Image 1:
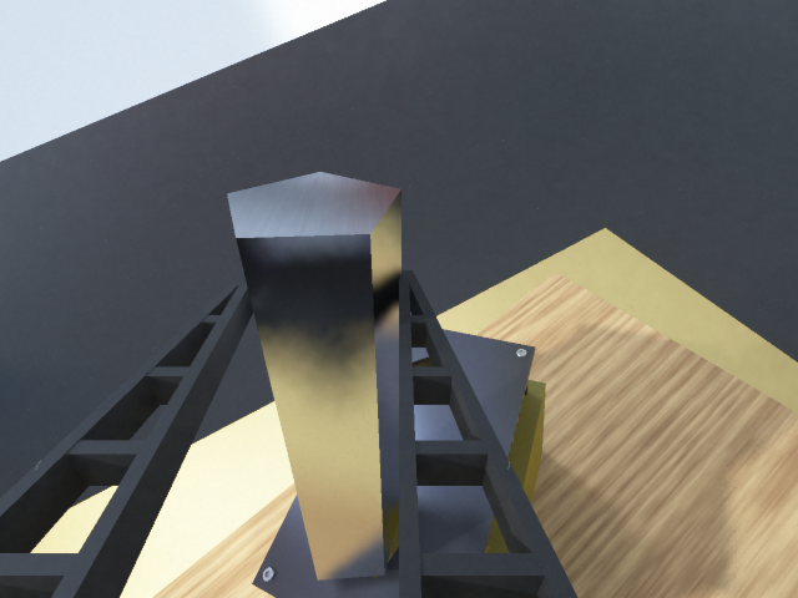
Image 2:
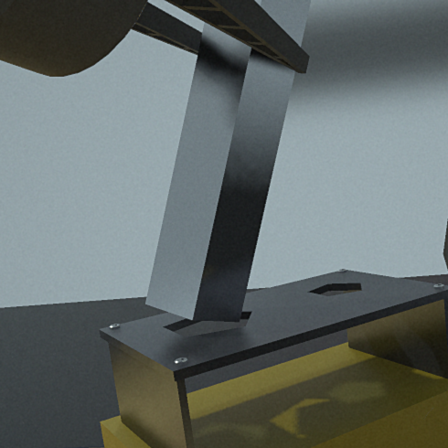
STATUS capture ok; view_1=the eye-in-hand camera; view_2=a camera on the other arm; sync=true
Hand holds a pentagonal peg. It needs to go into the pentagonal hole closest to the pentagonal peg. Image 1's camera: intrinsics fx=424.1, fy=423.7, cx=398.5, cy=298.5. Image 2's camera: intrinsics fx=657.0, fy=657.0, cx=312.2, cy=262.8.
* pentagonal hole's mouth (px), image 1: (367, 520)
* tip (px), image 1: (352, 531)
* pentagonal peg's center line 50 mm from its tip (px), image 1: (342, 453)
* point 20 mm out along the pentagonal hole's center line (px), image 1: (352, 507)
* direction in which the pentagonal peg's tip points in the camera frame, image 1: [0.00, 0.83, 0.56]
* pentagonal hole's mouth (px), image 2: (210, 322)
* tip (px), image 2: (193, 310)
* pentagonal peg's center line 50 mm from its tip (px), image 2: (218, 195)
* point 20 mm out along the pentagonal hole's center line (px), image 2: (203, 277)
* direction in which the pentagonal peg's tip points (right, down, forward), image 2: [-0.22, 0.97, 0.08]
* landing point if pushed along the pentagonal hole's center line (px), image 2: (195, 325)
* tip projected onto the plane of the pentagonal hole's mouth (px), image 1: (357, 534)
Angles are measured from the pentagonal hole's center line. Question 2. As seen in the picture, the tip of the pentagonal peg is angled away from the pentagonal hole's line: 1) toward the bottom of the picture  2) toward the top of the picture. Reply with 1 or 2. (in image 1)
1
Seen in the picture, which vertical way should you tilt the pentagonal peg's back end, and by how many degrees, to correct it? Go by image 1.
Down, 15°
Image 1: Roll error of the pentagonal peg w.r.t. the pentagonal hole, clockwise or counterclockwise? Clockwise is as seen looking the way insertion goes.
counterclockwise
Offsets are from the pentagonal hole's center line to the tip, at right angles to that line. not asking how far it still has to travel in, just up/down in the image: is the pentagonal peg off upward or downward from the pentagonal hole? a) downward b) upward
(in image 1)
a
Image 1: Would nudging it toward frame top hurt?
No
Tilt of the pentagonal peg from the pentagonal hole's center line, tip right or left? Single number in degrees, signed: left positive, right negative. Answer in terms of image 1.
13
